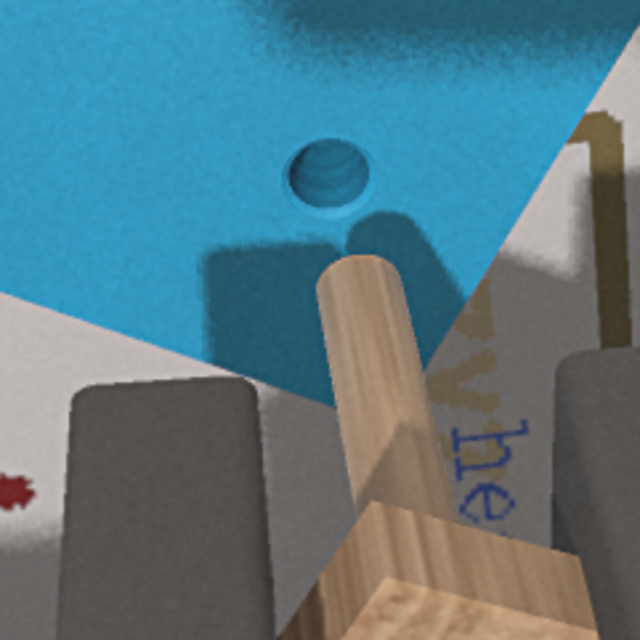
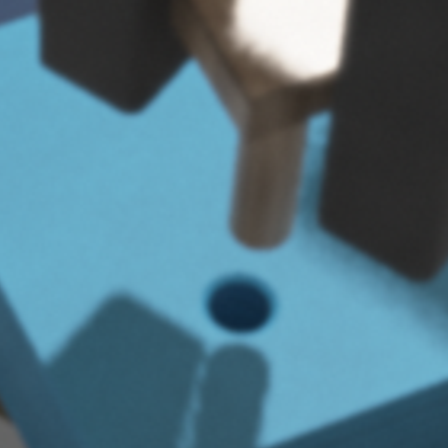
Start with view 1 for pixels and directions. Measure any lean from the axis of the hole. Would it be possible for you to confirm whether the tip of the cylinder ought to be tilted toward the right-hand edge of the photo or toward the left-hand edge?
It ought to be tilted toward the right-hand edge.
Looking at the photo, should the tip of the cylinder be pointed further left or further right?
It should be pointed further right.
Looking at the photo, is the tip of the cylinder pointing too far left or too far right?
It's pointing too far left.
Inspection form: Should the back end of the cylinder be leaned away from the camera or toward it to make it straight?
The back end should be leaned 5° toward the camera.
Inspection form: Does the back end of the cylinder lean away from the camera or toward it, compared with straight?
The back end leans 5° away from the camera.
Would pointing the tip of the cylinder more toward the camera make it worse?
Yes
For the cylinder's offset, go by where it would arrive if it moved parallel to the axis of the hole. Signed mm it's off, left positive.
-1.0 mm
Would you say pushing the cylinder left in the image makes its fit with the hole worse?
No
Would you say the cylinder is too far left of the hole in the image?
No
